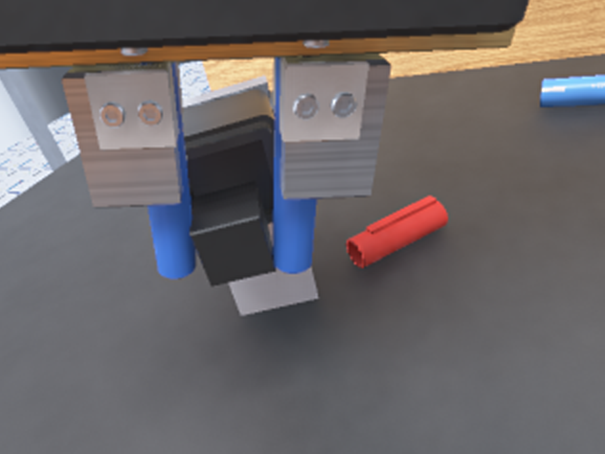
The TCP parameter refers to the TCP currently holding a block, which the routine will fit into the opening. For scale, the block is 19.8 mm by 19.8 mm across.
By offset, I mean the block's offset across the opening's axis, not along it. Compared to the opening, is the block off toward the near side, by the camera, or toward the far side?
Toward the far side, 5.6 mm.

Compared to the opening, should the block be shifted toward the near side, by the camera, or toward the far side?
Toward the near side, 5.6 mm.

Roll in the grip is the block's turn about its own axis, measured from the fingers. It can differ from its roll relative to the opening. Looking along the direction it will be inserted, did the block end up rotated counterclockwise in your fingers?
Yes

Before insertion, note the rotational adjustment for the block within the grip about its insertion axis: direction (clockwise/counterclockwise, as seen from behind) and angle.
Clockwise, 14°
